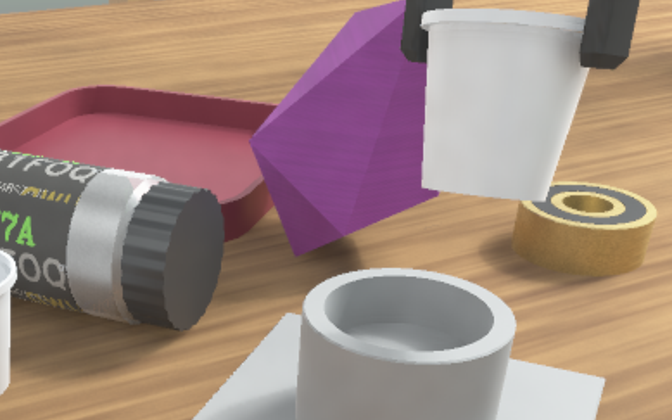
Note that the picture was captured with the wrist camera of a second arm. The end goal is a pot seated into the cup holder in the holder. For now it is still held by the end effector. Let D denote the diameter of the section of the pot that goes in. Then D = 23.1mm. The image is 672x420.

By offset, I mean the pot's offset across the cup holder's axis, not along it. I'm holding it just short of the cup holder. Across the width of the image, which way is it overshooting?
To the right.

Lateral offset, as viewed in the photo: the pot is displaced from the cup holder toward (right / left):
Right

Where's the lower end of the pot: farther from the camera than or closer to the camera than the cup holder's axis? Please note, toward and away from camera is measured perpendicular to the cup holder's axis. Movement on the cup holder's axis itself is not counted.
Closer

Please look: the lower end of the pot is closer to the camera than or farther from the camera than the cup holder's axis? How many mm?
4.5 mm closer

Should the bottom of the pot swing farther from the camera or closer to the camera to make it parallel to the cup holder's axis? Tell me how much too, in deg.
16.7 degrees farther

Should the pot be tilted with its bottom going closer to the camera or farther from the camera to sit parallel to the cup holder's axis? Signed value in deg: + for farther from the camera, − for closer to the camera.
16.7
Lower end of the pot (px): (482, 193)
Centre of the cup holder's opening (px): (407, 310)
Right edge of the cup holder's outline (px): (494, 321)
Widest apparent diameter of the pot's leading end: 124 px
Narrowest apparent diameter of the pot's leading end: 5 px
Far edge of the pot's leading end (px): (480, 191)
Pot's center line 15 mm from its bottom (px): (498, 109)
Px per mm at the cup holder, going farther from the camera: 2.1
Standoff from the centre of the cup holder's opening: 28.2 mm
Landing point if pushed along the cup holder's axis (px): (459, 326)
